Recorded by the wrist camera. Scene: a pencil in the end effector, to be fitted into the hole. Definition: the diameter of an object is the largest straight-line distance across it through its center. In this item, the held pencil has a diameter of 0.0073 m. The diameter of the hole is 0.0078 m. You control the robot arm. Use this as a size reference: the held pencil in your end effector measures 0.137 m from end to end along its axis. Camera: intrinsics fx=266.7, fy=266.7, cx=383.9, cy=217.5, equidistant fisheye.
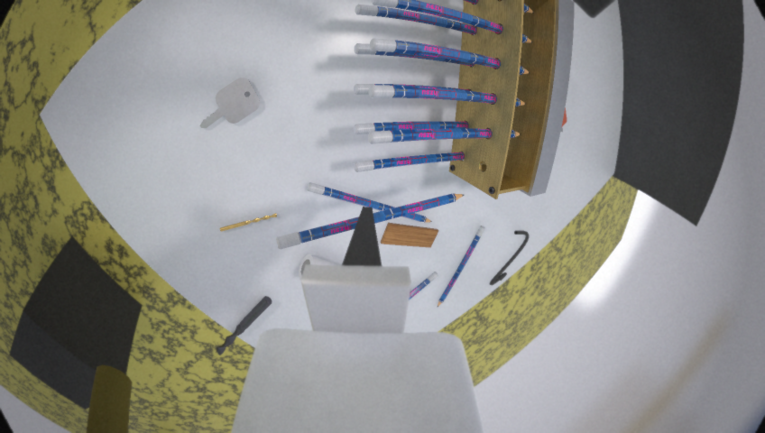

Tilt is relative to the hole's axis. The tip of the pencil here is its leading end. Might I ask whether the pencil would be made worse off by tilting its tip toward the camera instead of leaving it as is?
No
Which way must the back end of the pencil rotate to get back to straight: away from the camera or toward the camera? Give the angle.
Away from the camera, 4°
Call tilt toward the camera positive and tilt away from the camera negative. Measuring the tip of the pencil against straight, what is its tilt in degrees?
-4°
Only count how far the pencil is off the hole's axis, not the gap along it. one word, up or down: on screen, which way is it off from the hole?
down
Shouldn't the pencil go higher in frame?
Yes
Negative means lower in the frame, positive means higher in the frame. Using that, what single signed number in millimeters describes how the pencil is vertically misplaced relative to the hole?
-19.6 mm
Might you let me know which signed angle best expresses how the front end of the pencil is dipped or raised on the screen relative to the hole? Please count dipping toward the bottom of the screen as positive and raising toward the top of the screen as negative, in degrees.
-3°
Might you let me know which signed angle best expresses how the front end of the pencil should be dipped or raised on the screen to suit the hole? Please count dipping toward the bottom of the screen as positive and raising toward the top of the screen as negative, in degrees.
+3°
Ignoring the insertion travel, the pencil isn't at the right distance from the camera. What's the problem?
It's too far from the camera.
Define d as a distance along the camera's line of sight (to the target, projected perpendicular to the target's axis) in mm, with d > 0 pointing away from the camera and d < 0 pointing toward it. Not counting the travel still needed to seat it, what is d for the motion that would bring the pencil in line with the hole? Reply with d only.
-5.5
